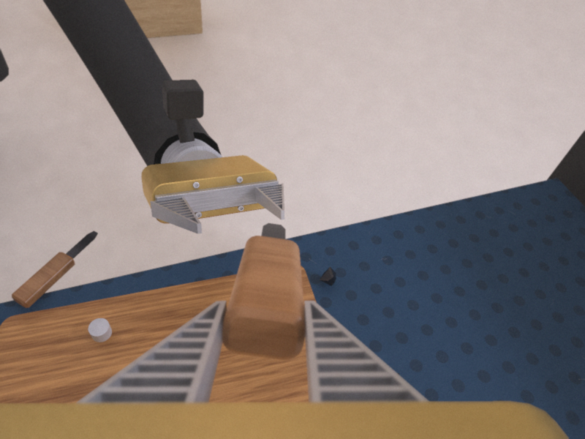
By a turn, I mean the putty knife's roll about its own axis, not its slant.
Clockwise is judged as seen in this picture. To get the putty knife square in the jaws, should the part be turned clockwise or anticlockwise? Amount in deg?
anticlockwise, 9°
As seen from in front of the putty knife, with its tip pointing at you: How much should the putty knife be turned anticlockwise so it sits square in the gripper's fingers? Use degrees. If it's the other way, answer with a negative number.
-9
